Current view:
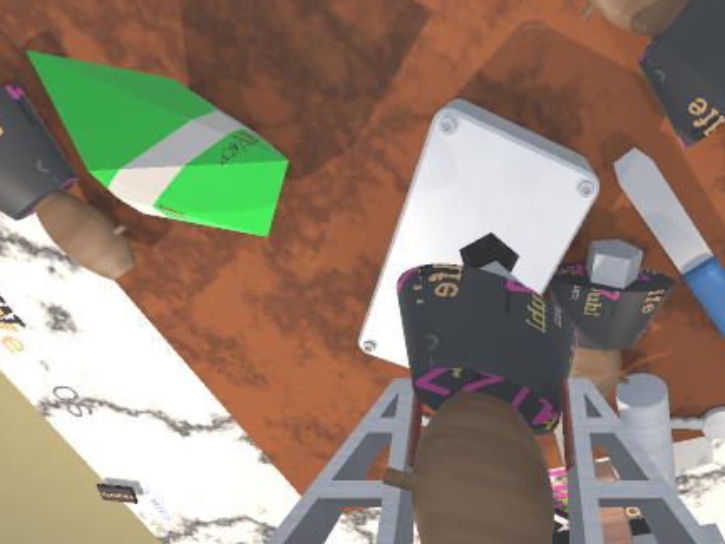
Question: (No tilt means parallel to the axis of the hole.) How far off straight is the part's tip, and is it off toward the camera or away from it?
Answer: 5°, toward the camera
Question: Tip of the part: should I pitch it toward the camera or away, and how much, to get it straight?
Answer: Away, 5°
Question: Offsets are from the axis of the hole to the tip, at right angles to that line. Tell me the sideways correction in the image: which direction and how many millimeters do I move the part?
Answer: Left, 2.0 mm
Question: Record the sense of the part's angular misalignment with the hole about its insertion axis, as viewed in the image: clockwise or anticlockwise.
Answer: clockwise
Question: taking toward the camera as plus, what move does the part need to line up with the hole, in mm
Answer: -8.3 mm
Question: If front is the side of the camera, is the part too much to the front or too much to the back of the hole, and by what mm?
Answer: Too much to the front, 8.3 mm.
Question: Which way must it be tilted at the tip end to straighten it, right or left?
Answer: right
